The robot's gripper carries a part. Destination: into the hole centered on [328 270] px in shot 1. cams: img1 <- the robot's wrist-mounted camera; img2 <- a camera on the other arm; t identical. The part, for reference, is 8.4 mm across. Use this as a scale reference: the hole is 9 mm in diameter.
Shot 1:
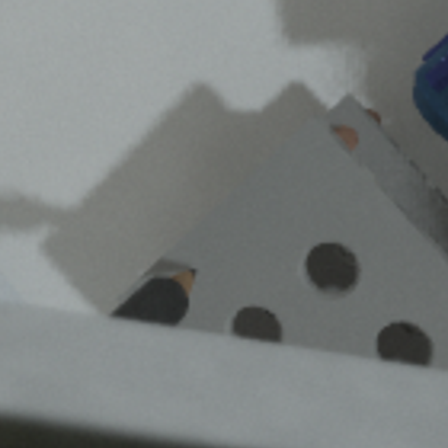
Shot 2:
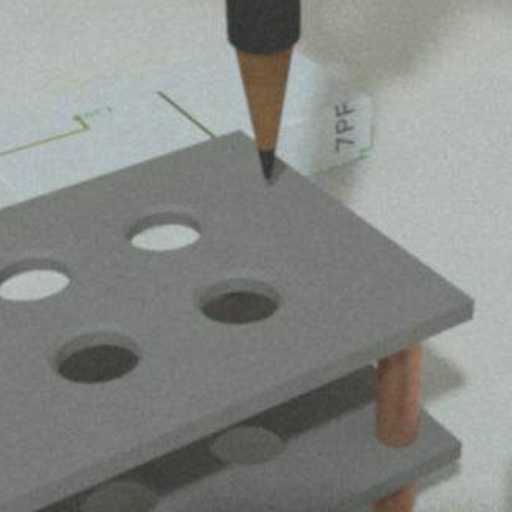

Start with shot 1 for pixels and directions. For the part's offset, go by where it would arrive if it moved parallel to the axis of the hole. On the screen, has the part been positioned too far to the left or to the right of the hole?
It has been positioned too far to the left.
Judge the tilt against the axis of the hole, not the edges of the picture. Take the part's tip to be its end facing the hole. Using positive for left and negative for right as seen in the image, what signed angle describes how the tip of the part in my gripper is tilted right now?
6°
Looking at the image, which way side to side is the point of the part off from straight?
Left
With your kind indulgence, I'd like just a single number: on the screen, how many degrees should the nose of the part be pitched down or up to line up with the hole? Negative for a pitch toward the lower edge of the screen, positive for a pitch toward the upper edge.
+2°
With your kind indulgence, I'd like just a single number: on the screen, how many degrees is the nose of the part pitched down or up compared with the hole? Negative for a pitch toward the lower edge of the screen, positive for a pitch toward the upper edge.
-2°
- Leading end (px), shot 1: [194, 270]
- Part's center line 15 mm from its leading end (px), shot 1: [171, 293]
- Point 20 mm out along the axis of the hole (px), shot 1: [294, 305]
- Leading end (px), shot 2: [267, 177]
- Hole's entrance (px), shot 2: [239, 295]
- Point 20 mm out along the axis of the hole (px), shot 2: [230, 134]
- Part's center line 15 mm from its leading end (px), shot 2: [264, 72]
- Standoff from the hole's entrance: 2 mm
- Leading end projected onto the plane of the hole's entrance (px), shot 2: [268, 191]
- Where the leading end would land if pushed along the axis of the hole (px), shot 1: [198, 267]
